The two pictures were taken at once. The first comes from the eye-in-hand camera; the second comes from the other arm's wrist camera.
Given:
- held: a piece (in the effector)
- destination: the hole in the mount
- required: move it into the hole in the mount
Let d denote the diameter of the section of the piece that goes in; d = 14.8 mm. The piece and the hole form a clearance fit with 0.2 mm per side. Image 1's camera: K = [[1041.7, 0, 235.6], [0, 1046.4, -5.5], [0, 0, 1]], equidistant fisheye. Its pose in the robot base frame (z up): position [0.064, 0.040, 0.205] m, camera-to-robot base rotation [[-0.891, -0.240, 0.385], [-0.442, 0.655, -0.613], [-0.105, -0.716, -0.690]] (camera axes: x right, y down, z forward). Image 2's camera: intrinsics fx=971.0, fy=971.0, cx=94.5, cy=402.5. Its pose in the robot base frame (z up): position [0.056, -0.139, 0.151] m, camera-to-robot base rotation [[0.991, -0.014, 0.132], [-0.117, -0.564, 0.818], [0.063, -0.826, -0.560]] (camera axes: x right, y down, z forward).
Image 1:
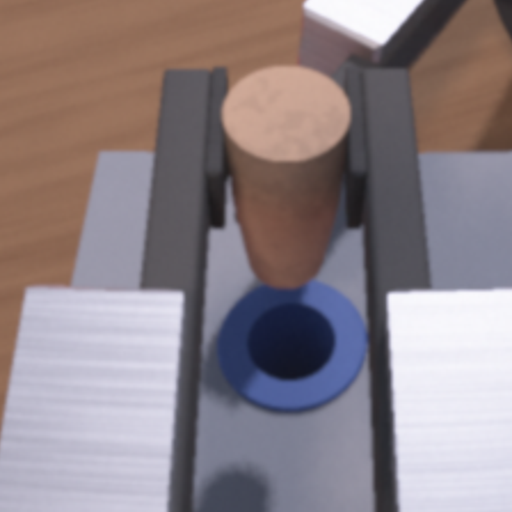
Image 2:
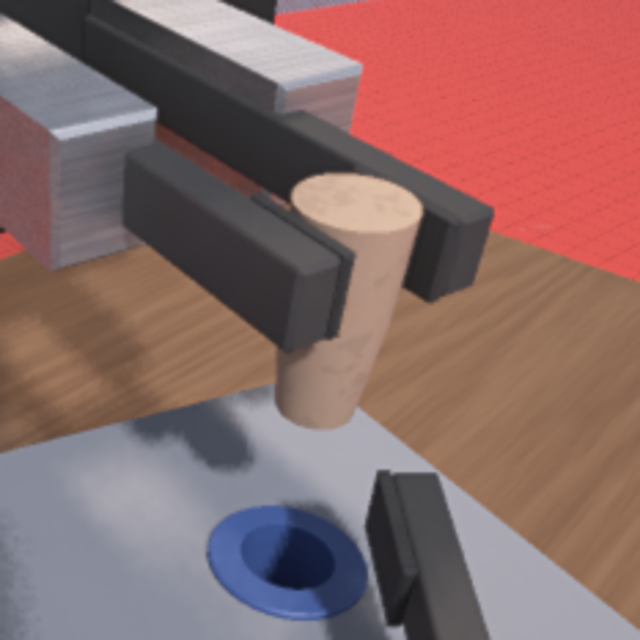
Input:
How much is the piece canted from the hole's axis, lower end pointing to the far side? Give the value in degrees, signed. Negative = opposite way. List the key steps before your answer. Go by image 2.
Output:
If it were straight, the piece would be seen about 58° from end-on
It's seen about 53° from end-on
Its top leans 58 - 53 = 5° to the near side, so its lower end points to the far side
So: 5
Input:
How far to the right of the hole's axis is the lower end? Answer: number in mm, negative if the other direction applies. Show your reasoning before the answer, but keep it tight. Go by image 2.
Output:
Lower end at (314, 405), hole at (287, 555)
Gap along the axis ≈ 28.9 mm
Pushed straight in, it lands at (279, 554)
Its miss has a component of 7.9 px left
Scale that way ≈ 6.45 px/mm
Offset = 7.9 / 6.45 = 1.2 mm
So: -1.2
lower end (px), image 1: (285, 256)
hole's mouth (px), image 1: (291, 341)
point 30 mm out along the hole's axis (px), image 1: (278, 248)
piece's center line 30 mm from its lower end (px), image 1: (286, 120)
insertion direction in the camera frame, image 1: [0.11, 0.72, 0.69]
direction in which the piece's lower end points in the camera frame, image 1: [0.03, 0.75, 0.67]
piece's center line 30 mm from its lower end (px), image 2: (353, 214)
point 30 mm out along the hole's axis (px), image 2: (324, 399)
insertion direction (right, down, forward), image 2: [-0.06, 0.83, 0.56]
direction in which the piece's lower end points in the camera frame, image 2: [-0.02, 0.79, 0.62]
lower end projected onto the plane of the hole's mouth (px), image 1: (297, 345)
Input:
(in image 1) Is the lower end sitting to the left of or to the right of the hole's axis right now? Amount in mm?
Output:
right, 0.9 mm
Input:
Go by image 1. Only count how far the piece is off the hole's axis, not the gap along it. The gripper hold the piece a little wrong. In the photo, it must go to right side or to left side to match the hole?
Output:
Left side
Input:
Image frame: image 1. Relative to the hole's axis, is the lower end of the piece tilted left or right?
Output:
left
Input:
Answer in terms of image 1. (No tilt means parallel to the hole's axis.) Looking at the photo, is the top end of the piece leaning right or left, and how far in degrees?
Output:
Right, 4°
